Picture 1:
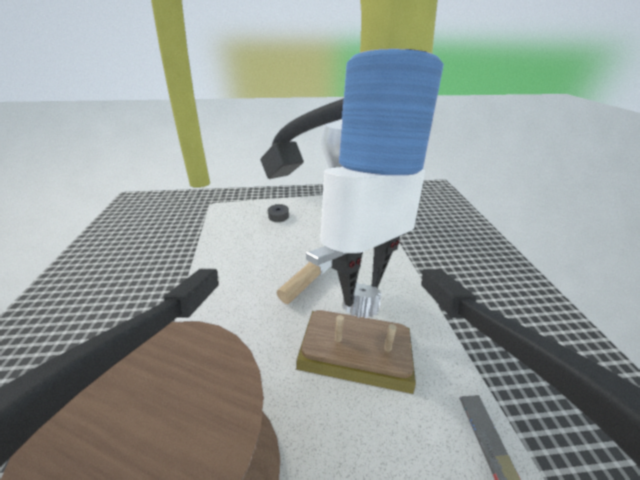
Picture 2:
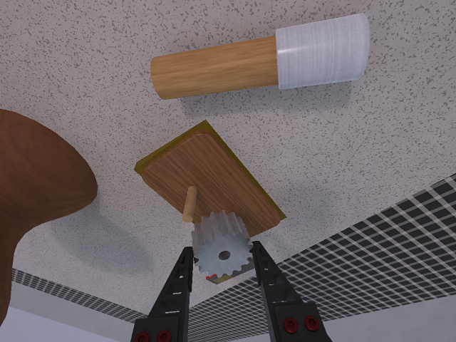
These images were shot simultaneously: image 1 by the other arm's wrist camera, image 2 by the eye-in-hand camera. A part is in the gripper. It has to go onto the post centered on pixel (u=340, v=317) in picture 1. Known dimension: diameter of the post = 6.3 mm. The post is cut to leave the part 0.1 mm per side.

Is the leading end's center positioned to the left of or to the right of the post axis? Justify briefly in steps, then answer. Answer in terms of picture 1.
Leading end at (360, 308), post at (340, 317)
Gap along the axis ≈ 4.4 mm
Pushed straight on, it lands at (359, 312)
Its miss has a component of 18.6 px to the right
Scale that way ≈ 1.14 px/mm
Offset = 18.6 / 1.14 = 16.3 mm
Answer: right
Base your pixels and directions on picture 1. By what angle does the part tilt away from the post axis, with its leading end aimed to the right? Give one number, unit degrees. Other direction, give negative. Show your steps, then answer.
Leading end at (360, 308)
10 mm back along its center line: (361, 298)
If it were straight, that would be at (361, 300)
The difference has a component of 0.0 px to the right
At about 1.16 px/mm, that's 0.0 / 1.16 = 0.0 mm
Its back end leans asin(0.0 / 10) = 0° that way
Answer: 0
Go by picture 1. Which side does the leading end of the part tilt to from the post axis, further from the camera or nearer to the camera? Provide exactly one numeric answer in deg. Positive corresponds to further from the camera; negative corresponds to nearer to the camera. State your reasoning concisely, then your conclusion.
Leading end at (360, 308)
10 mm back along its center line: (361, 298)
If it were straight, that would be at (361, 300)
The difference has a component of 2.0 px further from the camera
At about 0.74 px/mm, that's 2.0 / 0.74 = 2.7 mm
Its back end leans asin(2.7 / 10) = 16° that way, so its leading end points nearer to the camera
Answer: -16
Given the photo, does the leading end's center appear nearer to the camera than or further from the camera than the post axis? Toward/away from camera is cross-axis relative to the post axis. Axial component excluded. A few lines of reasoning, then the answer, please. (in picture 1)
Picture 1: leading end at (360, 308), post at (340, 317)
Picture 2: leading end at (218, 232), post at (187, 219)
Let g be the gap along the axis, d the offset away from picture 1's camera, and s the offset to the right in picture 1
s ≈ 16.3 mm
In picture 1 it looks 9.9 mm out along the axis: 0.72 g + 0.69 d - 0.03 s = 9.9
In picture 2 it looks 5.1 mm out along the axis: 0.74 g - 0.51 d + 0.44 s = 5.1
Solving: g = 4.4 mm, d = 10.5 mm
Answer: further
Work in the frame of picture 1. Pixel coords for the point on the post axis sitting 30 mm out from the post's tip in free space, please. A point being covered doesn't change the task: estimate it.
(343, 290)
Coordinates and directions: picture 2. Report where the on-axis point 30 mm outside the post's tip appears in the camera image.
(179, 264)
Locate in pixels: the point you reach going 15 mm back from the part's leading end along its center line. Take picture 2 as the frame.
(223, 251)
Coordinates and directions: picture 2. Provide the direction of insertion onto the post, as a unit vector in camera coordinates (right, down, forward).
[0.00, -0.59, 0.81]
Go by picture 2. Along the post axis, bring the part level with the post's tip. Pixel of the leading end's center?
(218, 226)
